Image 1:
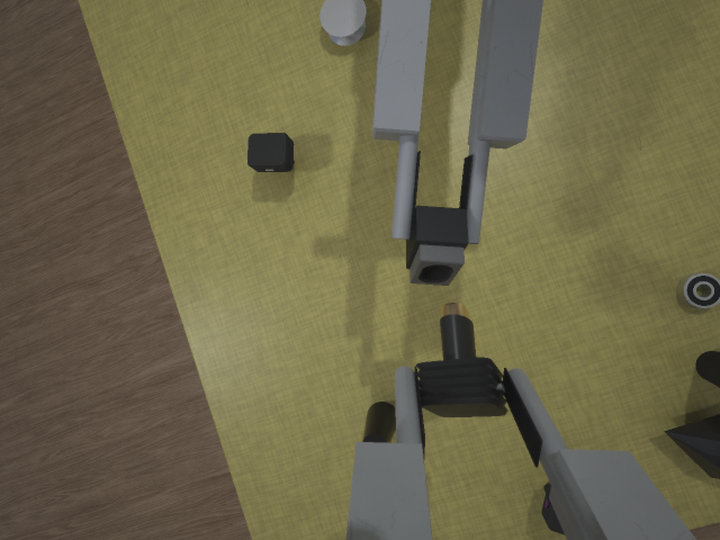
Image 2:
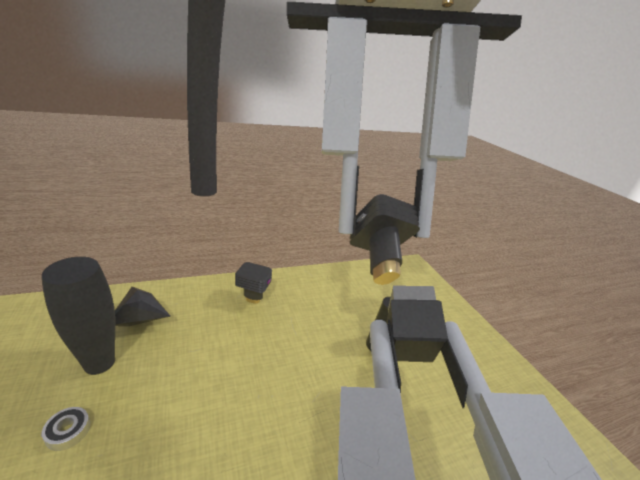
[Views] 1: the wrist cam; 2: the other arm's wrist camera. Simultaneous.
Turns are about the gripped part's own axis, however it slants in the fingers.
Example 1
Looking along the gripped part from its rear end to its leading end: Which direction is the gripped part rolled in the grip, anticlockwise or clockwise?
Anticlockwise
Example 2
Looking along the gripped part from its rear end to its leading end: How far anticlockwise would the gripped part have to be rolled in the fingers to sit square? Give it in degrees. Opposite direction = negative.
-24
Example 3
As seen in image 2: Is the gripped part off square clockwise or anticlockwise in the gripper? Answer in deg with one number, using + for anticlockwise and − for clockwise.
-24
